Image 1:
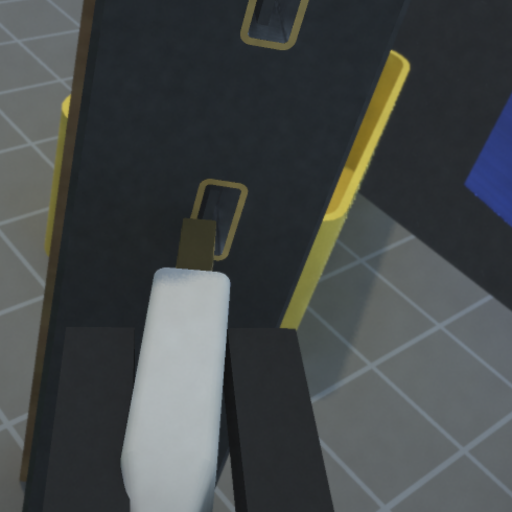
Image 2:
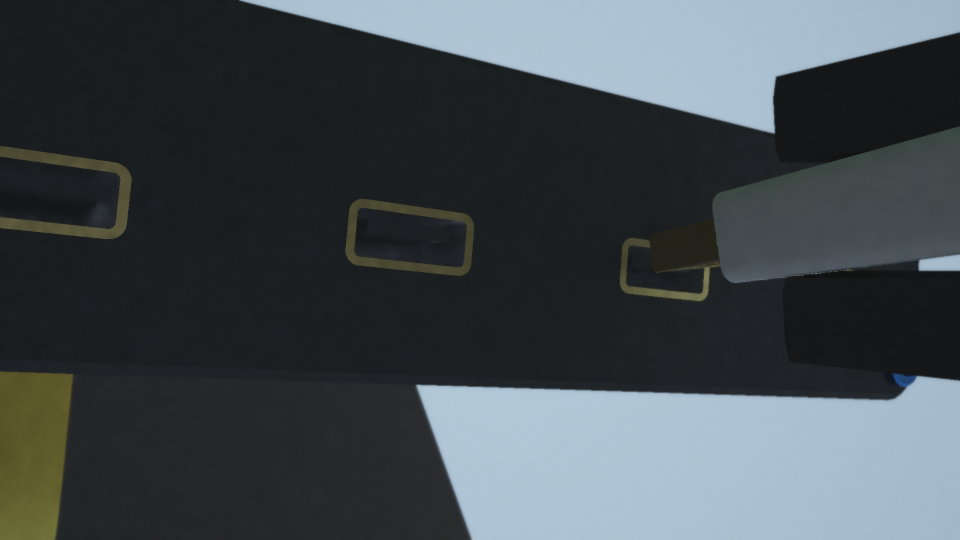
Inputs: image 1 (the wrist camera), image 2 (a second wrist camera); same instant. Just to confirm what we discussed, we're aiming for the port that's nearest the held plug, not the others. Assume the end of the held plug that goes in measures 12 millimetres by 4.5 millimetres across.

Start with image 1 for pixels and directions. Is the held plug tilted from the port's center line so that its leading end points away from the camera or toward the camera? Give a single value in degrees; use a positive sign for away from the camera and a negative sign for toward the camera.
1
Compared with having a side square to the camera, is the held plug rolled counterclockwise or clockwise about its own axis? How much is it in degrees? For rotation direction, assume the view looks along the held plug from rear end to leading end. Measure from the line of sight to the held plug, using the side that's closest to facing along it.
3° counterclockwise
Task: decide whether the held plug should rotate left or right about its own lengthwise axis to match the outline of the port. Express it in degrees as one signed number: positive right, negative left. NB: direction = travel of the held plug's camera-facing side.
10
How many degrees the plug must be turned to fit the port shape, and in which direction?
10° clockwise
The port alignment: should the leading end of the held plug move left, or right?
Right
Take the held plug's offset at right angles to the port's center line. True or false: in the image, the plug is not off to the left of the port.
False
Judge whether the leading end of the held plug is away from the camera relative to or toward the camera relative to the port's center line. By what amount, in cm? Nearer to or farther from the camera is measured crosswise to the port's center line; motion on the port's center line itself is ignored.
0.1 cm away
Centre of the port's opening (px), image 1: [214, 221]
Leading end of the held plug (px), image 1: [198, 252]
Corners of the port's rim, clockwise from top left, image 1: [206, 183], [242, 189], [221, 256], [187, 251]
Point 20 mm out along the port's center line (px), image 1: [220, 322]
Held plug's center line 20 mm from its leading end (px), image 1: [184, 359]
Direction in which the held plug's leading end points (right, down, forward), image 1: [0.12, -0.63, 0.77]
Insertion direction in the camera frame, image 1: [0.02, -0.64, 0.77]
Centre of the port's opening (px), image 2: [666, 270]
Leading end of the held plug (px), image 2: [688, 250]
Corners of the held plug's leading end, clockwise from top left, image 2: [646, 234], [722, 229], [727, 265], [652, 273]
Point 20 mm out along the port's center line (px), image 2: [795, 268]
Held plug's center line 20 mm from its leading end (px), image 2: [831, 222]
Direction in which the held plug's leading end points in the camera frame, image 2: [-0.47, 0.12, 0.88]
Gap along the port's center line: 0.5 cm
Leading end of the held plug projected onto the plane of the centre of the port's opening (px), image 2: [658, 251]
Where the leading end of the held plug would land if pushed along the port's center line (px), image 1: [196, 227]
